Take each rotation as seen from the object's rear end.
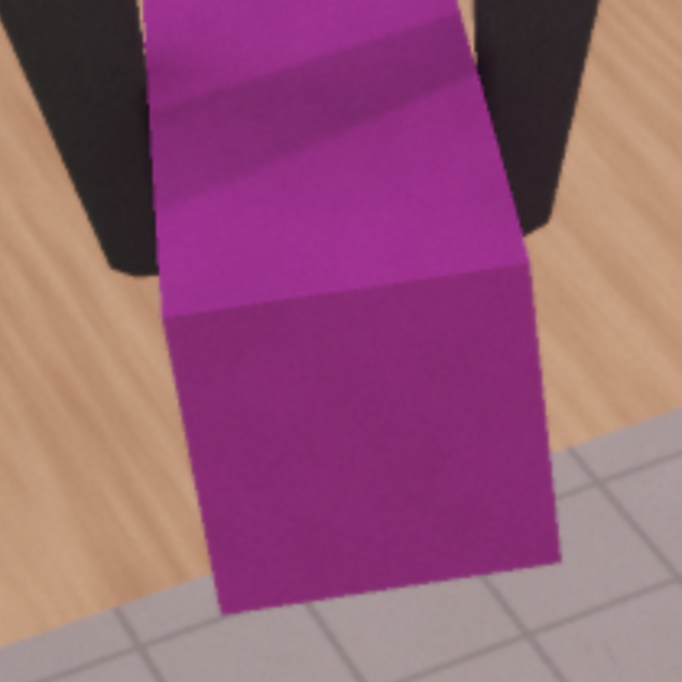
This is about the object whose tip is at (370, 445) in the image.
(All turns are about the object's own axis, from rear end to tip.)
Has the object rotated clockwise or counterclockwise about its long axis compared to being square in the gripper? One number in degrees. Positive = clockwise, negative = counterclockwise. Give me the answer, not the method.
+3
